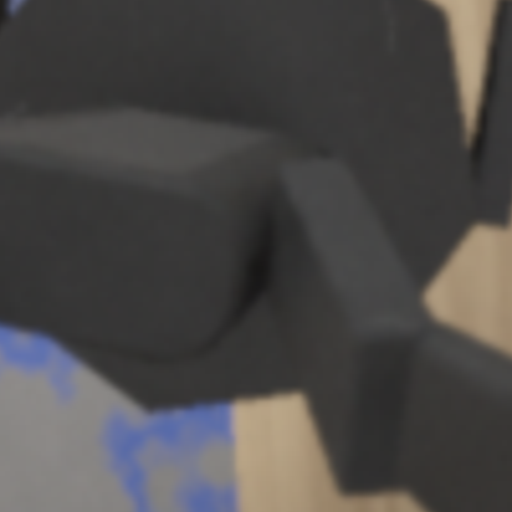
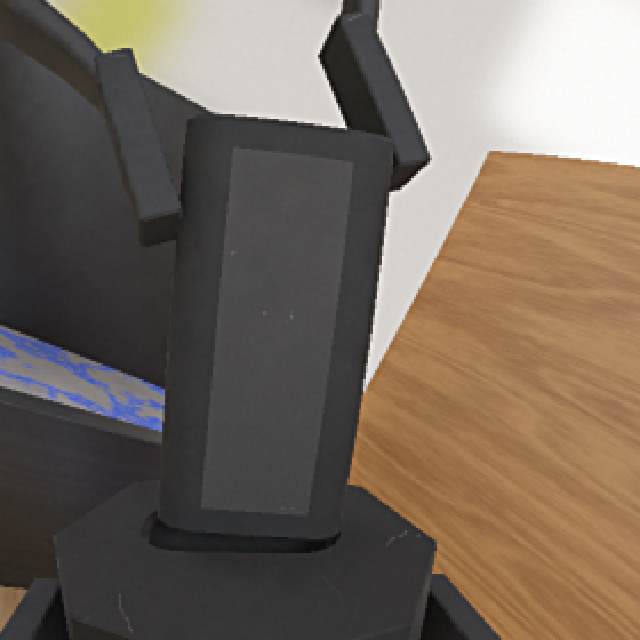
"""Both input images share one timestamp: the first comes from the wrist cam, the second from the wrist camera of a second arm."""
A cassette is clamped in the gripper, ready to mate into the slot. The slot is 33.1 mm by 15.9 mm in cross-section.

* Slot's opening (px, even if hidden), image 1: [210, 197]
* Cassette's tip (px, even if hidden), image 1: [201, 177]
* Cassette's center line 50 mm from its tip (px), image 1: [94, 226]
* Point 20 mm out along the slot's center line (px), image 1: [194, 216]
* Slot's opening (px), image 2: [240, 527]
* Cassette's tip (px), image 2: [248, 520]
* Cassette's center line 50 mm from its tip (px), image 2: [281, 223]
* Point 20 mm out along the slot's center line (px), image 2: [241, 420]
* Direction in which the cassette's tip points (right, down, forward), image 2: [-0.09, 0.94, 0.34]
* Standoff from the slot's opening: 2.7 mm
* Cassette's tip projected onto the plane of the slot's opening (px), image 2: [248, 533]
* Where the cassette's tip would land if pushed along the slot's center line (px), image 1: [203, 175]

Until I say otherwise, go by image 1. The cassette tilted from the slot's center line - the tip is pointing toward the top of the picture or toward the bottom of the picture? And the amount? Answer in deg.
0°

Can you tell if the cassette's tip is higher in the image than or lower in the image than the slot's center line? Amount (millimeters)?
Higher, 2.7 mm

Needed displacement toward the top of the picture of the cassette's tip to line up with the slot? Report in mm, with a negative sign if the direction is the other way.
-2.7

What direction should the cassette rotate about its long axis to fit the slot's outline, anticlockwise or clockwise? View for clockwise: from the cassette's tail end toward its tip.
Clockwise

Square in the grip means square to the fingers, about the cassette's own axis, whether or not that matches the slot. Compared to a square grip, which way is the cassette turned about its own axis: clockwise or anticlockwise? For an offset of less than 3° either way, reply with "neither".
Clockwise

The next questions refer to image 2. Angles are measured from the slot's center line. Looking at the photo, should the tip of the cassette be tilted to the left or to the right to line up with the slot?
To the right.

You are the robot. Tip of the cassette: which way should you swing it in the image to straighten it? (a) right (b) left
a

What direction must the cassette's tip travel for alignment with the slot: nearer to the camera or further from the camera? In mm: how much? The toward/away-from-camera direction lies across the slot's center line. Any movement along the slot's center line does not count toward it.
Further, 2.4 mm
